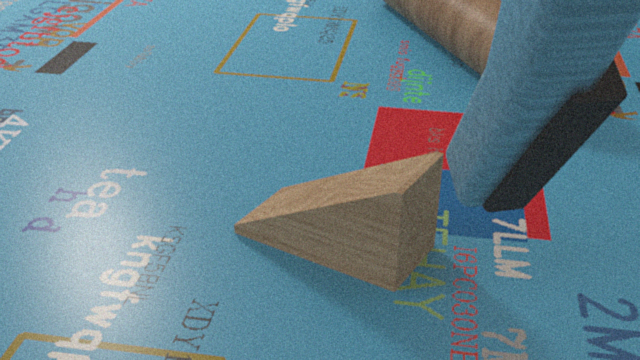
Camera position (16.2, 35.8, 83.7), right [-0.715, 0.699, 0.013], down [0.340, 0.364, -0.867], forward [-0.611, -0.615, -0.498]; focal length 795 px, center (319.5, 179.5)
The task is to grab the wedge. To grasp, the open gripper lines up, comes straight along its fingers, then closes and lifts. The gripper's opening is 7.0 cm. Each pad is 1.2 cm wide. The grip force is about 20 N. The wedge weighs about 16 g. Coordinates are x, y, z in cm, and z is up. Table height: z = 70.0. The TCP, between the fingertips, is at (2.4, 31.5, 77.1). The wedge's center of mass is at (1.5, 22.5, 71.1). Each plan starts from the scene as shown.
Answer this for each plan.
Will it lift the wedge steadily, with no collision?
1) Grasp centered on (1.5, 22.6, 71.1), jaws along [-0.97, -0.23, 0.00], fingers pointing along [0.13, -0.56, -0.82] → Yes
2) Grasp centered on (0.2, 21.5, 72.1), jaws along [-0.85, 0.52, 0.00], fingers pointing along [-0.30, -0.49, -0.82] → No
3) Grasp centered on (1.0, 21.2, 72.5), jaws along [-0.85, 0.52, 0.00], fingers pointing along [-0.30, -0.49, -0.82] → No
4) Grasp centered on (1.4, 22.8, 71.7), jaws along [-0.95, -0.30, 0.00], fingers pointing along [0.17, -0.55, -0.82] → Yes
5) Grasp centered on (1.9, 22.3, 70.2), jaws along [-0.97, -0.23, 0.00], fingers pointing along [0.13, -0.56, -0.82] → No
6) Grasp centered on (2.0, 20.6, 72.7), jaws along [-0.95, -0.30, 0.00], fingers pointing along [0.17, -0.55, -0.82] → No
